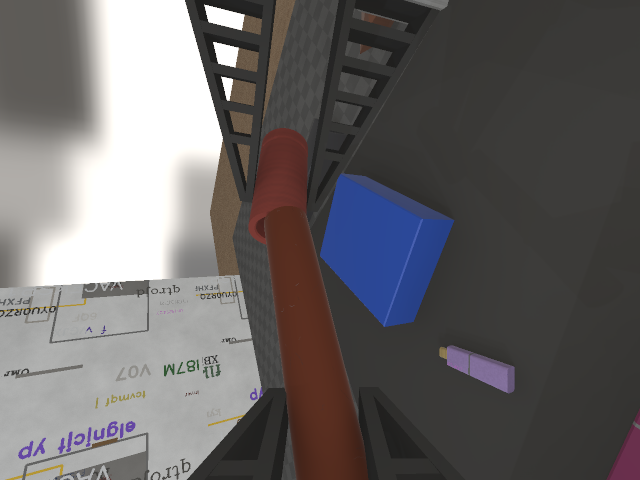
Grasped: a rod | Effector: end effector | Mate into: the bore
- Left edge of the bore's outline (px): (255, 228)
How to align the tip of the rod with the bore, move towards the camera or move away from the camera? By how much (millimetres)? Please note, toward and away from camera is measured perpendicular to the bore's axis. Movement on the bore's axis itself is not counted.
5.5 mm away
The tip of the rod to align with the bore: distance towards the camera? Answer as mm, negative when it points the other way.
-5.5
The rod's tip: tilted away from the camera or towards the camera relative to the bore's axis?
Away
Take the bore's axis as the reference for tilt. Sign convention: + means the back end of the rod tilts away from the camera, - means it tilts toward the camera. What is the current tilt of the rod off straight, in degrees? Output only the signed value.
-4.9
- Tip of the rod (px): (285, 221)
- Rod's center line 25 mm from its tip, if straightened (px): (278, 314)
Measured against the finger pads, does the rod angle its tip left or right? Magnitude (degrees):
11.4° left
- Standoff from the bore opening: 1.3 mm
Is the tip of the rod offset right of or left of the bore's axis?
Right
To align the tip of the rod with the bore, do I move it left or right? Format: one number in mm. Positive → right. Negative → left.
-2.0
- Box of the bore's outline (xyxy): [255, 216, 298, 242]
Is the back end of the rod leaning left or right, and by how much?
Right, 10.7°
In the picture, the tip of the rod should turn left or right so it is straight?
right
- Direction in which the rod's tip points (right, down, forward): [-0.20, -0.75, 0.62]
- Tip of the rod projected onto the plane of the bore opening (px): (286, 218)
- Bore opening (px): (277, 230)
